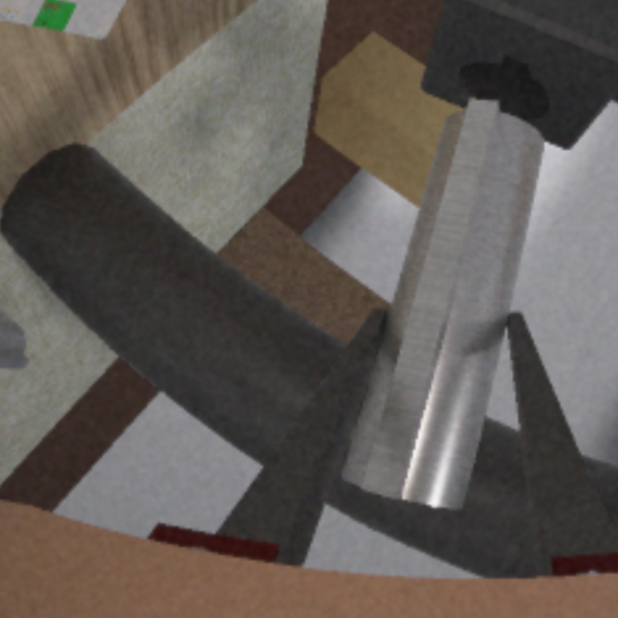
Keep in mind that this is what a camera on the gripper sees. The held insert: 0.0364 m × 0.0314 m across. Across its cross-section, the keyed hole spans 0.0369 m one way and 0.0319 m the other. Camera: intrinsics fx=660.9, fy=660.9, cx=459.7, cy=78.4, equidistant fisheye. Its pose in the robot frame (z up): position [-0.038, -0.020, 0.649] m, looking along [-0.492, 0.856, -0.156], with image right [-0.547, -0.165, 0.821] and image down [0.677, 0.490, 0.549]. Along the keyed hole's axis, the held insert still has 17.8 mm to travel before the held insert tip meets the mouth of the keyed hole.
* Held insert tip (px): (493, 137)
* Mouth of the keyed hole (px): (502, 95)
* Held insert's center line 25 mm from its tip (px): (475, 212)
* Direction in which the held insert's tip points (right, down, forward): [0.23, -0.82, 0.52]
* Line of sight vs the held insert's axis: 63 degrees
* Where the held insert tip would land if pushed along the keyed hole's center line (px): (511, 90)
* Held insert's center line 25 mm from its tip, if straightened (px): (466, 209)
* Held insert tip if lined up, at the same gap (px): (484, 141)
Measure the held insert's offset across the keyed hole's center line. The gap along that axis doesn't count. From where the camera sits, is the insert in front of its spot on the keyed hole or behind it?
in front
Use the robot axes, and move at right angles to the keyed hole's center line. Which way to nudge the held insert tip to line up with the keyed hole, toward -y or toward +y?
+y
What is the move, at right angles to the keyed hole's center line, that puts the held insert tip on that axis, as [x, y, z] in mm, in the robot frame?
[0.5, 5.0, -1.9]
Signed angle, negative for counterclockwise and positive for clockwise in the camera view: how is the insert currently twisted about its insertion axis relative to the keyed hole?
-21°
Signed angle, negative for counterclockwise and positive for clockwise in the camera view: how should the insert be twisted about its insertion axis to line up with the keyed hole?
21°
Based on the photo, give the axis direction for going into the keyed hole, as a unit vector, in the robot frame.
[-0.97, 0.00, -0.24]
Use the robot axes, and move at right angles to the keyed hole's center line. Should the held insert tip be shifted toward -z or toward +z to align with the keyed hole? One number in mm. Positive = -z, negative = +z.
1.9
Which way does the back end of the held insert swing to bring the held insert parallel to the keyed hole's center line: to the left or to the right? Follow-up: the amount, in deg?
6 degrees left
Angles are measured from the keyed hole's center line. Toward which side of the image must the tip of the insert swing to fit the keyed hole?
Right
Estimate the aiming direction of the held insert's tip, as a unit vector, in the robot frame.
[-0.94, 0.01, -0.34]
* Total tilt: 6 degrees
